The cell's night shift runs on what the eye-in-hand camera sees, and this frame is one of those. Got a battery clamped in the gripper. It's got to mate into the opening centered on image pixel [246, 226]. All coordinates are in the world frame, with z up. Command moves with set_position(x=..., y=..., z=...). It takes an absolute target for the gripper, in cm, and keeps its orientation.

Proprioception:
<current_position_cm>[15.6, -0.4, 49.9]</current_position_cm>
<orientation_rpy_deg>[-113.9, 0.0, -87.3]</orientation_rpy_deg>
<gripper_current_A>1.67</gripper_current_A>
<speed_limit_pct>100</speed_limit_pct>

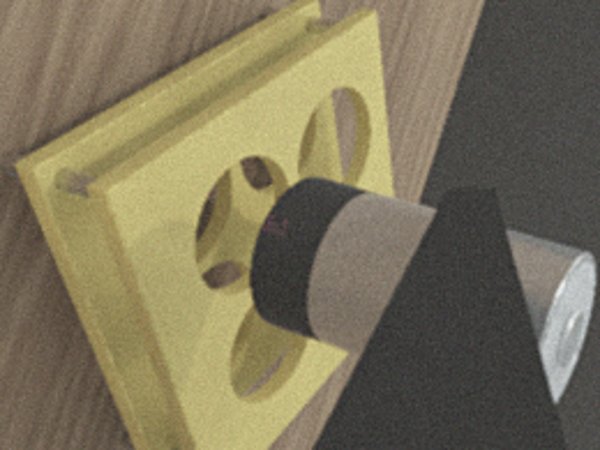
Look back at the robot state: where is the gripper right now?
[15.6, -0.4, 49.9]
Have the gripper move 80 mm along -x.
set_position(x=7.6, y=-0.4, z=49.9)
